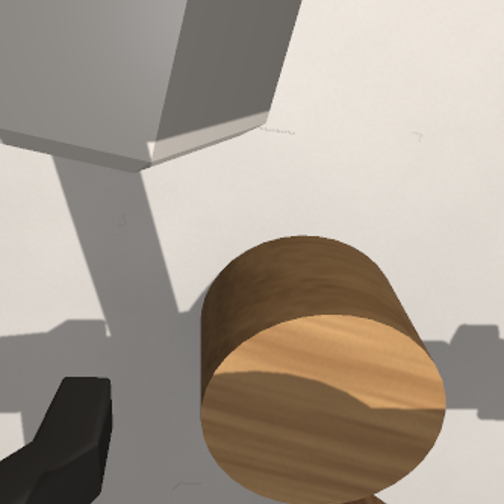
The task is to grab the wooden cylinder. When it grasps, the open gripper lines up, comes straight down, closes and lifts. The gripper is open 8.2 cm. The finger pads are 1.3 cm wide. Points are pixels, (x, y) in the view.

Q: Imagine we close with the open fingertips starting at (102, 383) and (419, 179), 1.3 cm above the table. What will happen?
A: It slips out as the fingers close.
